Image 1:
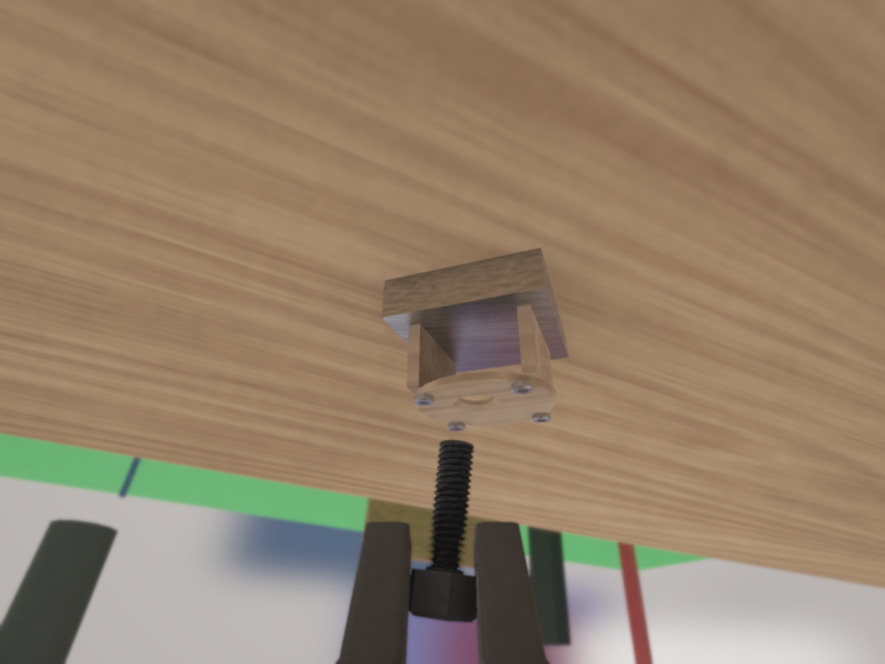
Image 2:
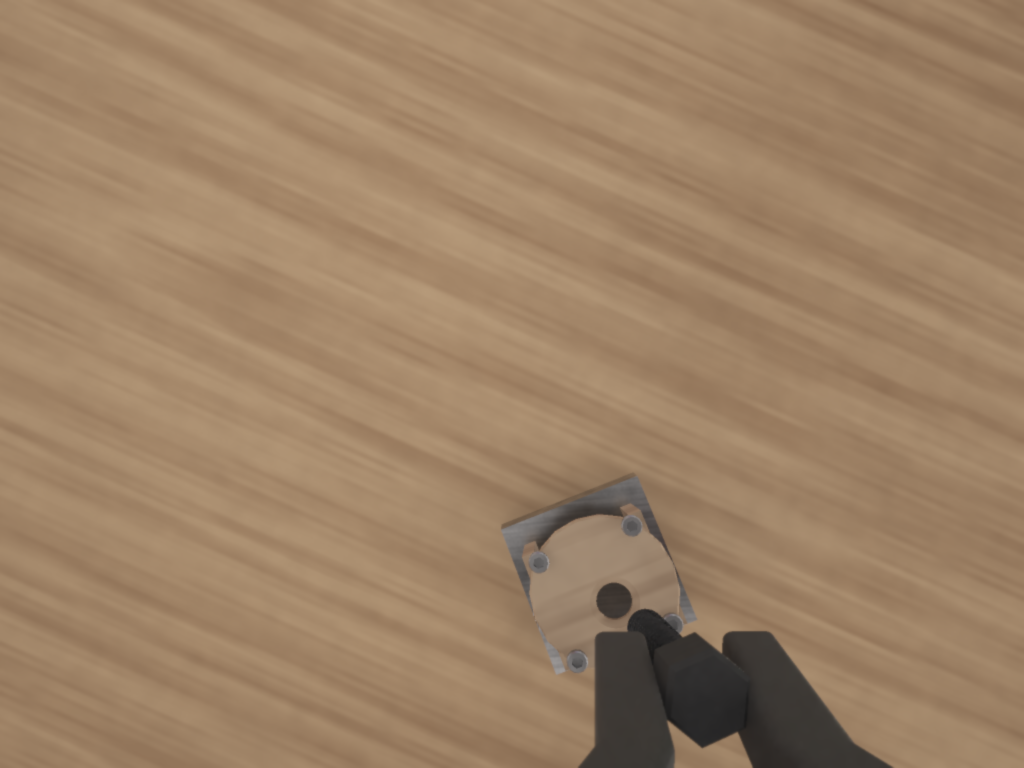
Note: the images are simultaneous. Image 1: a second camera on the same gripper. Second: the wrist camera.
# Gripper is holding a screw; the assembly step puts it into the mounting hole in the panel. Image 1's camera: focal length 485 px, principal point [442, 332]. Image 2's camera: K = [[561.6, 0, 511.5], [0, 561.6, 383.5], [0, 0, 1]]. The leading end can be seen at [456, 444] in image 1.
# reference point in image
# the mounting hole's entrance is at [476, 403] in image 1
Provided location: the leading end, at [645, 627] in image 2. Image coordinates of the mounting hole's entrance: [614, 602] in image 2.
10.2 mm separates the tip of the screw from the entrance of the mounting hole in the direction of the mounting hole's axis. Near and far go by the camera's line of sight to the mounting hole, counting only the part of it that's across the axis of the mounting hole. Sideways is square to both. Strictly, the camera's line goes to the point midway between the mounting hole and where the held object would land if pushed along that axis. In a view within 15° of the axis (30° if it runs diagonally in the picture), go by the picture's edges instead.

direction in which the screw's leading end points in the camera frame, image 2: [-0.05, 0.12, 0.99]
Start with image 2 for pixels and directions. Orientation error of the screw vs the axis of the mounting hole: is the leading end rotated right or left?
left
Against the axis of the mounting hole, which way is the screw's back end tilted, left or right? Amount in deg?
right, 6 degrees
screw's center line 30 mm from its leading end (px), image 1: [442, 597]
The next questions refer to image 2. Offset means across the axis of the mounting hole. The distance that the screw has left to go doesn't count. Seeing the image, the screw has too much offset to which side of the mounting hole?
The right
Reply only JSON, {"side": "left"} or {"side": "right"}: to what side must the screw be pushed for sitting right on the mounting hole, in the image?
{"side": "left"}
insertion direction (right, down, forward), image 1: [0.00, -0.89, 0.45]
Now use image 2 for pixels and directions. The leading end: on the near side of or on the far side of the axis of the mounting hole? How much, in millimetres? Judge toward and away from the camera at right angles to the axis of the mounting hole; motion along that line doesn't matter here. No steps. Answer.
far side, 4.1 mm
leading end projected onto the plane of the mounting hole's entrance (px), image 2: [637, 612]
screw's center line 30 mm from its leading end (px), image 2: [700, 689]
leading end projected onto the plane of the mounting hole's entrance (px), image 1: [456, 400]
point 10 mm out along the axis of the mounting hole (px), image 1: [478, 445]
